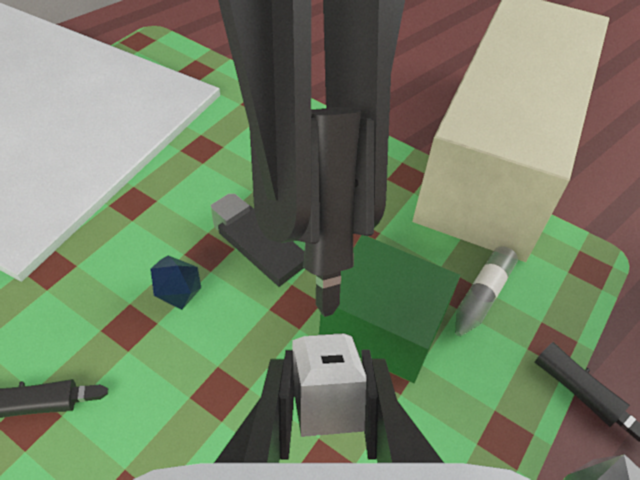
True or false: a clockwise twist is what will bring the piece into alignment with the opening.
True
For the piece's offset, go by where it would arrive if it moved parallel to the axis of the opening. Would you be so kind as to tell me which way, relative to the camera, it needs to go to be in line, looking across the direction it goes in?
Away from the camera
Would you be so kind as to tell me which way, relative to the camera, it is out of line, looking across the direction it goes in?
Toward the camera
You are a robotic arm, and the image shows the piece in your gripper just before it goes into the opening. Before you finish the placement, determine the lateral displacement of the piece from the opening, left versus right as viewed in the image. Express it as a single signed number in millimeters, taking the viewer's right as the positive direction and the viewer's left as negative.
-1.5 mm
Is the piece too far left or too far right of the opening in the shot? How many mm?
Left, 1.5 mm
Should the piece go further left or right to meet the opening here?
right
